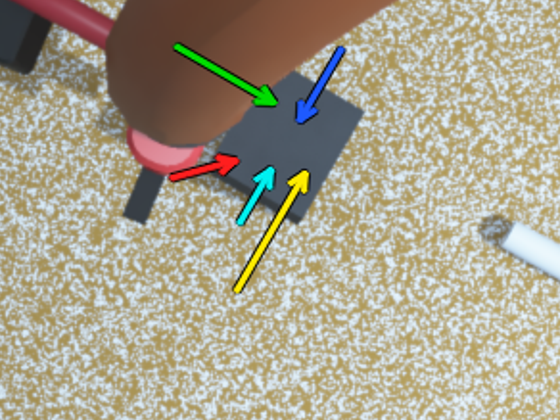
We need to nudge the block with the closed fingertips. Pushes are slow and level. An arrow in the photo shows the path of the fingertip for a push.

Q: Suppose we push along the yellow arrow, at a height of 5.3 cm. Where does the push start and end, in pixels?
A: From (237, 290) to (305, 173)

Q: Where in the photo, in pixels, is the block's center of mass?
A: (285, 143)

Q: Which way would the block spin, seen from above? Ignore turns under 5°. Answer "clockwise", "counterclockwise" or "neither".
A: counterclockwise
